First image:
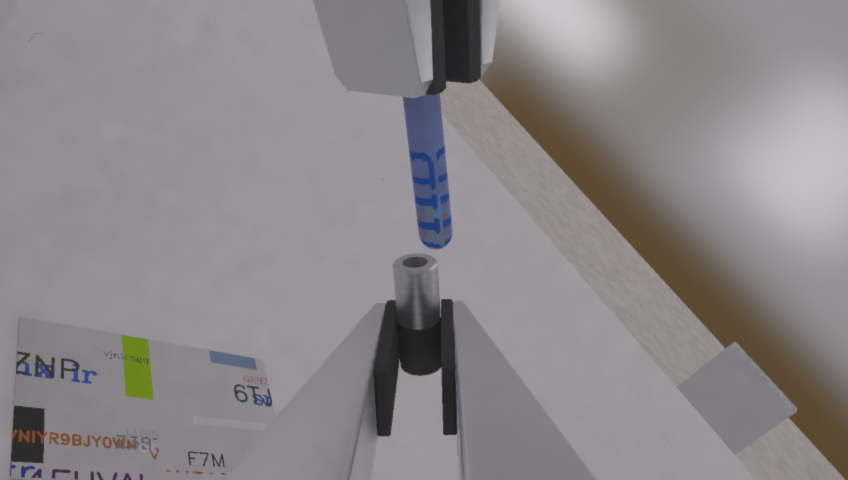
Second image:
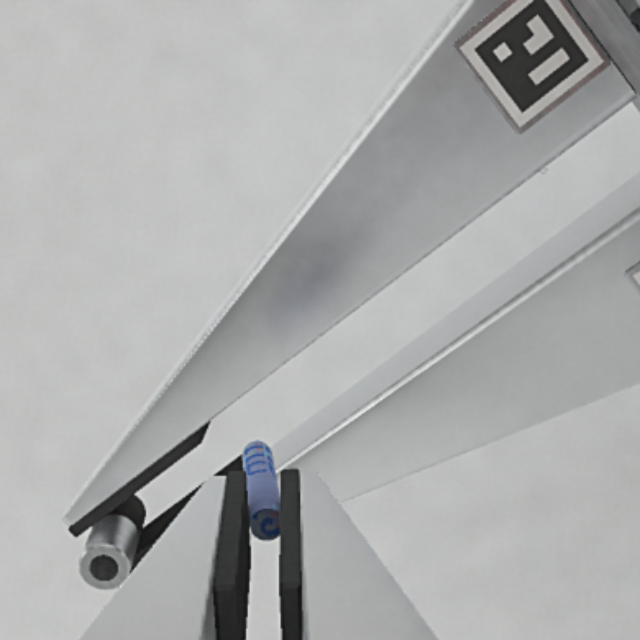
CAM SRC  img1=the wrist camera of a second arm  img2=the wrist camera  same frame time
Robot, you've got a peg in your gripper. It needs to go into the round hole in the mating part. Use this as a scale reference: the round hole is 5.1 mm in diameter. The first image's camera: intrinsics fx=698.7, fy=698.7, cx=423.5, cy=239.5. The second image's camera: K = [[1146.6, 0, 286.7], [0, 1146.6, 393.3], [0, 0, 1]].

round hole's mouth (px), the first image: (415, 262)
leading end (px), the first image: (437, 247)

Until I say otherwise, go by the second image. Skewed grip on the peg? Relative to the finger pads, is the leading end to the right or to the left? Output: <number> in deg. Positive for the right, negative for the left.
-5
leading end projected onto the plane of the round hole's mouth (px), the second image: (260, 405)
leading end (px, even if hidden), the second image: (256, 450)
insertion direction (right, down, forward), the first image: [0.05, 0.92, 0.40]
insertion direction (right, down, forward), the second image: [0.00, -0.31, 0.95]
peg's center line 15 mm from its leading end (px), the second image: (262, 489)
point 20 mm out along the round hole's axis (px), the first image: (408, 166)

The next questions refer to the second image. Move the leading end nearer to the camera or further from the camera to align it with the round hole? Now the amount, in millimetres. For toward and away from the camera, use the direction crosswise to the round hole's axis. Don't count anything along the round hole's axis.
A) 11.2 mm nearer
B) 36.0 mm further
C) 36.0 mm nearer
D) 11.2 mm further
B
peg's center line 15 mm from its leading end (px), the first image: (426, 141)
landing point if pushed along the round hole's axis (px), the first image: (443, 379)

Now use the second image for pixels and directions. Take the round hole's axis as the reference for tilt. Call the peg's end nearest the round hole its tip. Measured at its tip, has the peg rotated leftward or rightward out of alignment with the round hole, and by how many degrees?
Leftward, 4°

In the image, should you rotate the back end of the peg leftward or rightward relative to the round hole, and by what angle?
Leftward, 4°
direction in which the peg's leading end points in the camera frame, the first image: [0.10, 0.89, 0.45]
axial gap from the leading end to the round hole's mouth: 21.3 mm
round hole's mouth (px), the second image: (103, 568)
